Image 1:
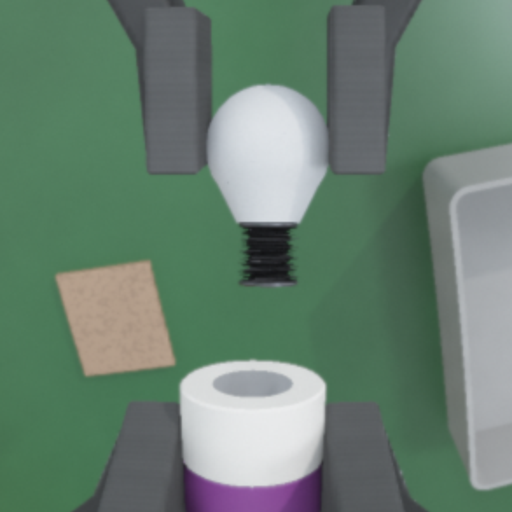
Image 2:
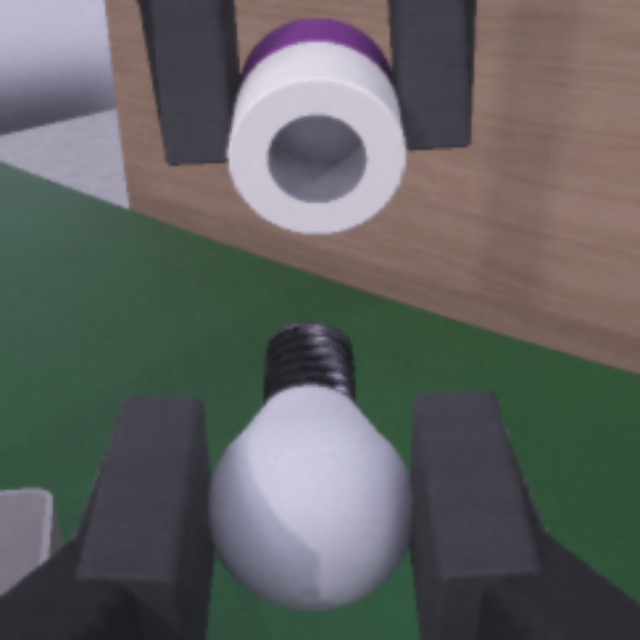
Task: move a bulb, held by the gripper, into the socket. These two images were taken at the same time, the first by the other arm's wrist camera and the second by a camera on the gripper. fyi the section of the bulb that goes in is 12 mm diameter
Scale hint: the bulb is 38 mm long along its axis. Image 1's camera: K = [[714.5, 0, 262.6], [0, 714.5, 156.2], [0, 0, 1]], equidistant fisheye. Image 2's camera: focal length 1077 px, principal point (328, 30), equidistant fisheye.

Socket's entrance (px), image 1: (252, 383)
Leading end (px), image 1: (268, 285)
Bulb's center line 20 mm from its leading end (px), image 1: (268, 181)
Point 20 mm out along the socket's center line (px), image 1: (252, 264)
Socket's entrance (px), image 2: (317, 159)
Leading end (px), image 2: (309, 350)
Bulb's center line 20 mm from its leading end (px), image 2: (310, 467)
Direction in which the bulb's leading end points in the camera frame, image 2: [-0.02, -0.48, 0.88]
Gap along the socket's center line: 11.6 mm
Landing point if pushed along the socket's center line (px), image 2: (309, 302)
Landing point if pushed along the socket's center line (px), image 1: (268, 342)

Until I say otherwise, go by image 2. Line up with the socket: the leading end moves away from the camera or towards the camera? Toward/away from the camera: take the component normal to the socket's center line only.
Towards

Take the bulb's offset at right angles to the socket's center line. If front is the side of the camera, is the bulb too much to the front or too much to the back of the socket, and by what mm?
Too much to the back, 22.9 mm.

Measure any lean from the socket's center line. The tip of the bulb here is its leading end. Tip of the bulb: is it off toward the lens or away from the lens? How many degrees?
Toward the lens, 8.6°

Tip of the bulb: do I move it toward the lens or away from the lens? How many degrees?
Away from the lens, 8.6°

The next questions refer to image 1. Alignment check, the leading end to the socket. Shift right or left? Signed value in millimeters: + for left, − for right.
2.7

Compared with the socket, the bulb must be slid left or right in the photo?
Left
